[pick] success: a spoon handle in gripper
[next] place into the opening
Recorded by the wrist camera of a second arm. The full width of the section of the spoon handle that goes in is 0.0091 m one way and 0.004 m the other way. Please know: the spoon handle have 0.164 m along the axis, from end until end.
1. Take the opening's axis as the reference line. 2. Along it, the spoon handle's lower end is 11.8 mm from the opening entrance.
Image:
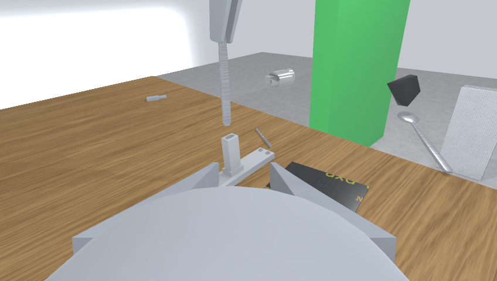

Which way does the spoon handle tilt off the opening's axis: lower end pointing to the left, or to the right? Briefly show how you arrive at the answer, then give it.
Lower end at (227, 125)
50 mm back along its center line: (224, 73)
If it were straight, that would be at (221, 74)
The difference has a component of 2.7 px to the right
At about 1.1 px/mm, that's 2.7 / 1.1 = 2.5 mm
Its upper end leans asin(2.5 / 50) = 3° that way, so its lower end points to the left
Answer: left

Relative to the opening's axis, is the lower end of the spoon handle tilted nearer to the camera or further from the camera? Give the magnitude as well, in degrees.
10° nearer
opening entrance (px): (229, 136)
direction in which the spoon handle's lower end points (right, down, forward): [0.03, 0.95, 0.31]
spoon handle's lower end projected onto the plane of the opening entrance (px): (228, 136)
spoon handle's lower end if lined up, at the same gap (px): (228, 126)
